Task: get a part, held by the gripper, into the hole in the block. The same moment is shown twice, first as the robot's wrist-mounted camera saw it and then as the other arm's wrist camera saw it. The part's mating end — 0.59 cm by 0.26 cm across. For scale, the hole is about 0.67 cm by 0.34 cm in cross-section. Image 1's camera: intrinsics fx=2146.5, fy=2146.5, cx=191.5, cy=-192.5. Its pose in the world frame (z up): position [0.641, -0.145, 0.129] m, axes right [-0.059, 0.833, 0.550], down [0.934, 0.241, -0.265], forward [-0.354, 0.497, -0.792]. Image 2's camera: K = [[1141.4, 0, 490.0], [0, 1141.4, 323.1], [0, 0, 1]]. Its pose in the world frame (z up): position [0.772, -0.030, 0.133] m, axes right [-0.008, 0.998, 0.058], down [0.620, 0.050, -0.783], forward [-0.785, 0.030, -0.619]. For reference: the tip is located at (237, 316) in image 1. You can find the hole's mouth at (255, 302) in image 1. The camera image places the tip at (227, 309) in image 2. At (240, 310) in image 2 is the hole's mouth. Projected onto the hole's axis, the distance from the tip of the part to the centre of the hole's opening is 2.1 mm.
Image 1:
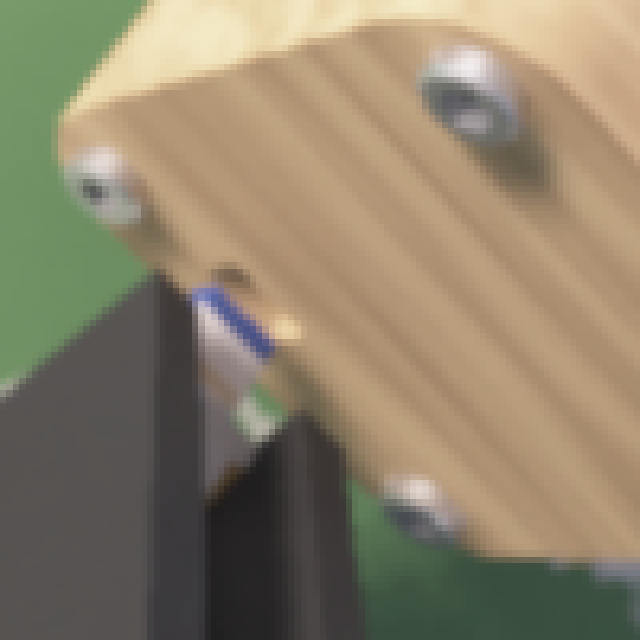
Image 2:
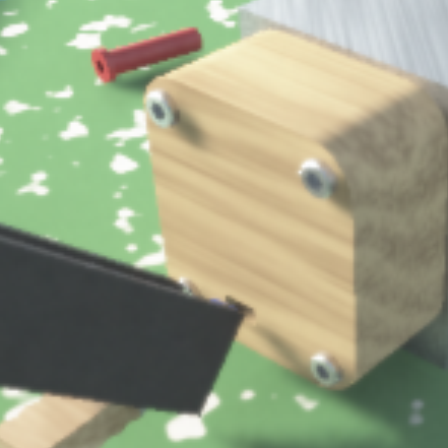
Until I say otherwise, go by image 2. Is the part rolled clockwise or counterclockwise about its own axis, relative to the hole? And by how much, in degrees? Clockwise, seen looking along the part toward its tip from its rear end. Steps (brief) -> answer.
Across its tip, its midline runs from (213, 302) to (240, 316)
Matched to the hole, that would run from (213, 302) to (240, 316)
So it's rolled about 0°
Answer: 0°
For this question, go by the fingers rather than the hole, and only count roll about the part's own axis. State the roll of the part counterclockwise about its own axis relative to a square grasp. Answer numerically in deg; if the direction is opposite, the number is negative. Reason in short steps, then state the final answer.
Across its tip, its midline runs from (213, 302) to (240, 316)
Square in the fingers, that would run from (213, 302) to (240, 316)
So it's rolled about 0°
Answer: 0
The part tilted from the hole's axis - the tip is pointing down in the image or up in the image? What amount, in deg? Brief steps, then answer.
Tip at (227, 309)
30 mm back along its center line: (84, 412)
If it were straight, that would be at (80, 405)
The difference has a component of 7.9 px down in the image
At about 6.83 px/mm, that's 7.9 / 6.83 = 1.2 mm
Its rear end leans asin(1.2 / 30) = 2° that way, so its tip points up in the image
Answer: 2° up
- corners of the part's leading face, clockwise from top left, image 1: (194, 286), (216, 283), (279, 346), (256, 347)
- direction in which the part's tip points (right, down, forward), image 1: [0.52, -0.66, 0.54]
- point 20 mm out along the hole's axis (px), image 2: (148, 371)
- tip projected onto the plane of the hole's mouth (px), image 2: (236, 303)
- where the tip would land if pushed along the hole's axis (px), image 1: (253, 291)
